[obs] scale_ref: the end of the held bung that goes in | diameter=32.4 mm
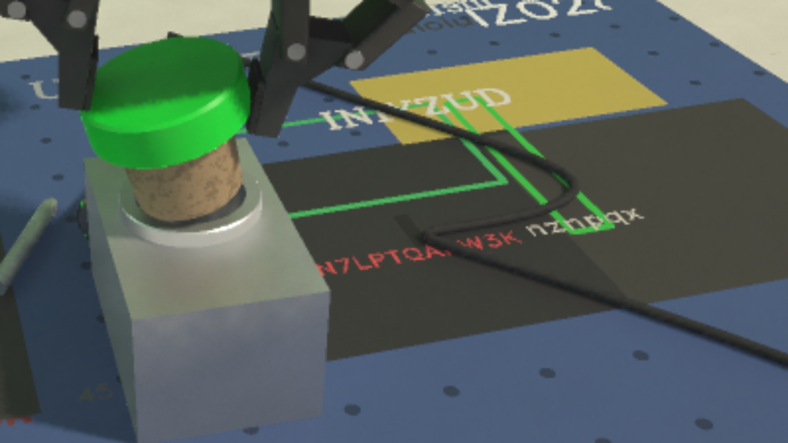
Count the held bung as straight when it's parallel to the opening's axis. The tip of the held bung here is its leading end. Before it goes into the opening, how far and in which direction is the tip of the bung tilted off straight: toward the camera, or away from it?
4° away from the camera

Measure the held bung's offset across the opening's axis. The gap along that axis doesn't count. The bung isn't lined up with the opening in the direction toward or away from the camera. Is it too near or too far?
Too near

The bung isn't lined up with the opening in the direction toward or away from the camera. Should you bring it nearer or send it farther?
Farther

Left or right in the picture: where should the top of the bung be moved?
Right

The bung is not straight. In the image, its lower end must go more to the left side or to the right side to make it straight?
left

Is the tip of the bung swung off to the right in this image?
Yes.
